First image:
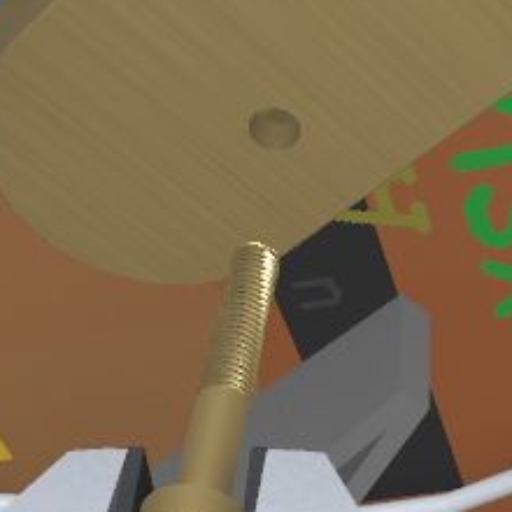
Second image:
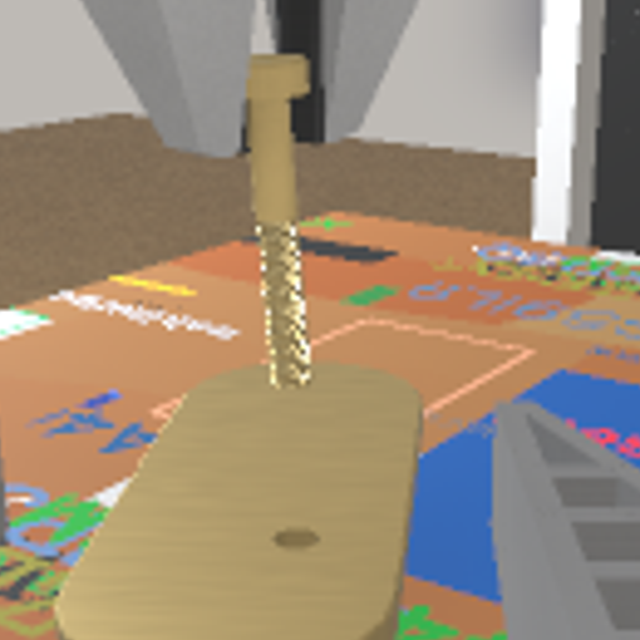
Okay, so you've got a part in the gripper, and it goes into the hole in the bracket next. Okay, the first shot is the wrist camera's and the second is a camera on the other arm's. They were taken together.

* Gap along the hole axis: 21 mm
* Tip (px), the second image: (291, 381)
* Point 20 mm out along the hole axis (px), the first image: (258, 252)
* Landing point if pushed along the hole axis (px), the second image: (295, 538)
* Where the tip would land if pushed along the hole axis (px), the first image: (273, 129)
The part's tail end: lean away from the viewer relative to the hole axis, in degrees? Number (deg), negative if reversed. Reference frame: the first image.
0
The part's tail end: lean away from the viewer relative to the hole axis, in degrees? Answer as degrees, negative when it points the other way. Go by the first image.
0
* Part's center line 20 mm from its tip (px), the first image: (222, 403)
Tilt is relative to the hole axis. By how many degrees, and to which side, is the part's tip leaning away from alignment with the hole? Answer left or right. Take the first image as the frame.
4 degrees, right
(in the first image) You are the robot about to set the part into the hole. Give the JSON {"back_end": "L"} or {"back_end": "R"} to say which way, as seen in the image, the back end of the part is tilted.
{"back_end": "L"}
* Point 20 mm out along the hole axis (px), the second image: (292, 389)
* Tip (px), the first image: (256, 259)
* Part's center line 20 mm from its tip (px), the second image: (277, 217)
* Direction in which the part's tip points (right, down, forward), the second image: [0.05, 0.91, 0.41]
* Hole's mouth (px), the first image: (274, 129)
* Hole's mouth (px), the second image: (296, 538)
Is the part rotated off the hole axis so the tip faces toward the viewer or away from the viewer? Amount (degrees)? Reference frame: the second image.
1 degree away
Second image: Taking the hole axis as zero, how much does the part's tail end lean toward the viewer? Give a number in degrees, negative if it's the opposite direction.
1
